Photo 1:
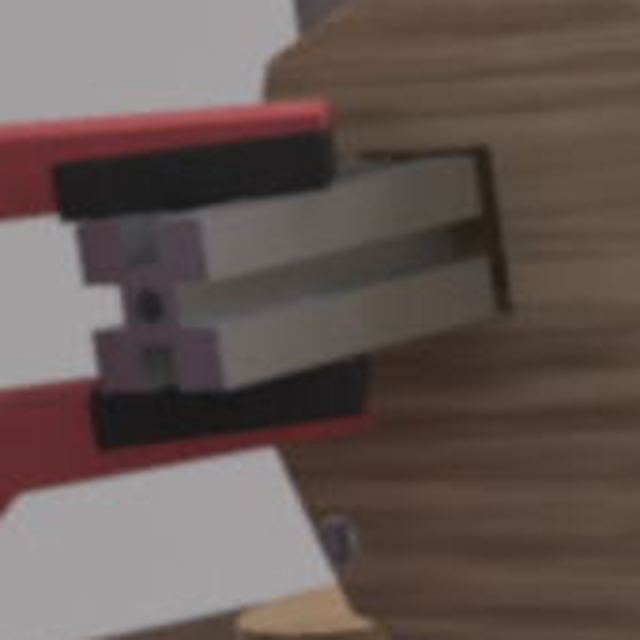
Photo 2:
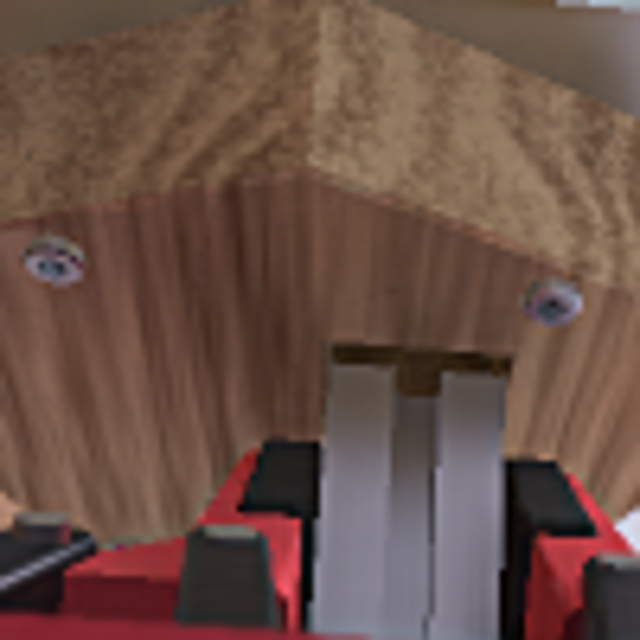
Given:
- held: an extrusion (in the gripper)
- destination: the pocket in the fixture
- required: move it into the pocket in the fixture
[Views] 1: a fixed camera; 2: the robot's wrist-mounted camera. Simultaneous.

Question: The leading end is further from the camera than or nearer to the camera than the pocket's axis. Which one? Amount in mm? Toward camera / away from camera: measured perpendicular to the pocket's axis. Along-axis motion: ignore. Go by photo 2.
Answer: 0.0 mm
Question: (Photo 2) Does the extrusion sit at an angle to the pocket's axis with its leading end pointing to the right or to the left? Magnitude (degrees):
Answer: 0°
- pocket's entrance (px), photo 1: [435, 235]
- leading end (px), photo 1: [423, 238]
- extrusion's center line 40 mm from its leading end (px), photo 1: [195, 294]
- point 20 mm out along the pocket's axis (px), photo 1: [325, 262]
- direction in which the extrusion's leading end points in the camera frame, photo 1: [0.49, -0.20, 0.85]
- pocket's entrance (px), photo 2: [412, 399]
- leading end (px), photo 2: [412, 415]
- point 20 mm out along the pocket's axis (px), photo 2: [405, 548]
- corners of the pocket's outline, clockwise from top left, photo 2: [329, 344], [507, 359], [486, 448], [326, 435]
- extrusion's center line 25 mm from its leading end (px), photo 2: [402, 605]
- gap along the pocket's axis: 2.3 mm
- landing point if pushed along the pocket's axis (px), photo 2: [412, 399]
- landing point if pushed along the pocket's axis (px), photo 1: [435, 235]
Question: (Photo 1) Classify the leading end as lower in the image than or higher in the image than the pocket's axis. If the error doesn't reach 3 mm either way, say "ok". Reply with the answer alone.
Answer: ok
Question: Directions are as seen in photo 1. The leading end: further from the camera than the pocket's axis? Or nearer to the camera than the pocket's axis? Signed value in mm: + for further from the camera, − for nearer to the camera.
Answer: 0.0
